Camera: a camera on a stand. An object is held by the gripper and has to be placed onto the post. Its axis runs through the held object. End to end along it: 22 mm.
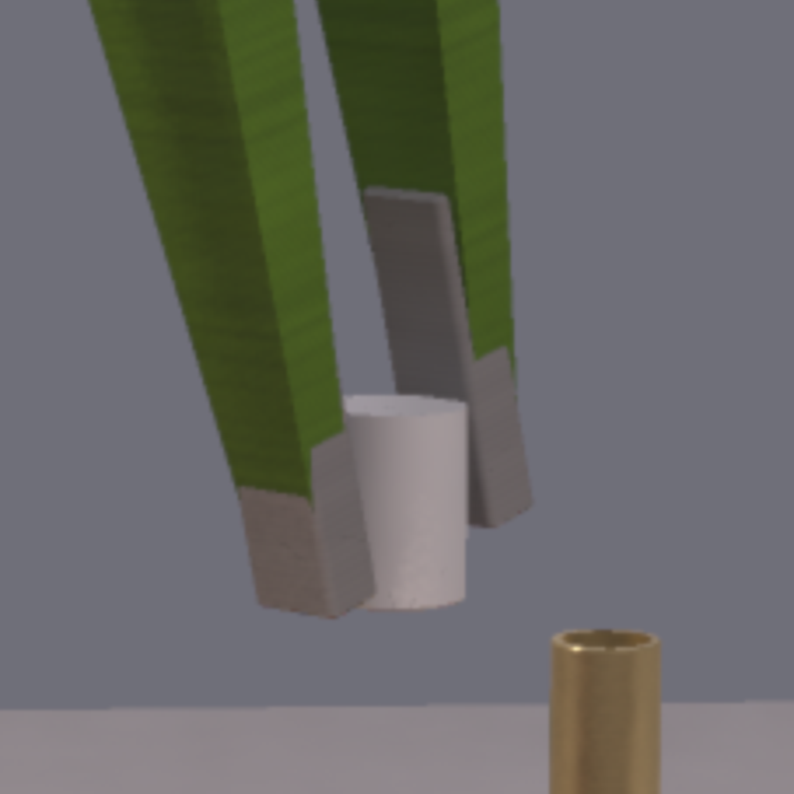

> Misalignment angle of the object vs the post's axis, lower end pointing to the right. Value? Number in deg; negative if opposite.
-0.1

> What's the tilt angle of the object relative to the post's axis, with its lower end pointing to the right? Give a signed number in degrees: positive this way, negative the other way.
-0.1

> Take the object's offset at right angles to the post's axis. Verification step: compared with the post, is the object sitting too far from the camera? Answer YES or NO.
YES

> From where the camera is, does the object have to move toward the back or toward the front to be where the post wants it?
front

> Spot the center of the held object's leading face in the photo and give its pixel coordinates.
(392, 597)

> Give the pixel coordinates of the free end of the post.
(606, 639)

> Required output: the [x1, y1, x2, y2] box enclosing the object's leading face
[320, 584, 465, 611]

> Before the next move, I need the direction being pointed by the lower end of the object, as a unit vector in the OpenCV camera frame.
[0.00, 0.99, 0.13]

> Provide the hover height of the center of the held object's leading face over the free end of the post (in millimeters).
1.1 mm

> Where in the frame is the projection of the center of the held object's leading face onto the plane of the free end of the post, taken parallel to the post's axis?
(392, 607)
